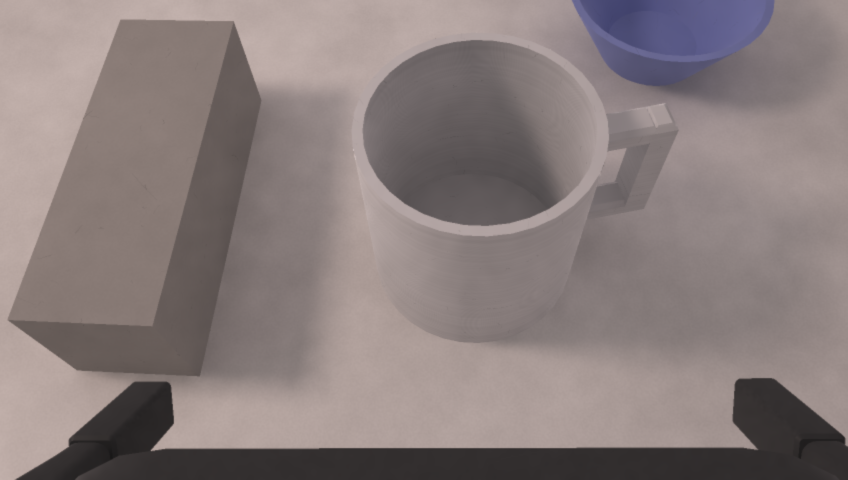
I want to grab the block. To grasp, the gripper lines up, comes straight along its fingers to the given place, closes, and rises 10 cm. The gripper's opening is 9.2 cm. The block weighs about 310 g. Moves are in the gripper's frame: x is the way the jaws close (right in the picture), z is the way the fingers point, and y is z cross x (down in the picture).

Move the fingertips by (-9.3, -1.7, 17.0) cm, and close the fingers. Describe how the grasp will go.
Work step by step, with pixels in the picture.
Open fingertips: (100, 191) and (328, 187)
Their height above the table: 2.9 cm
Way in: a finger hits the block at (49, 209).
Answer: A finger hits the block on the way in.

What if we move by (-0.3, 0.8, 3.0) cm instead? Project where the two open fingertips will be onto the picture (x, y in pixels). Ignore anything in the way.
(217, 381) and (657, 379)

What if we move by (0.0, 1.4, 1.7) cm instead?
(212, 434) and (692, 433)

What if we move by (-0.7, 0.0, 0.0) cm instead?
(133, 403) and (690, 401)

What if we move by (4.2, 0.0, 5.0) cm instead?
(432, 314) and (831, 311)
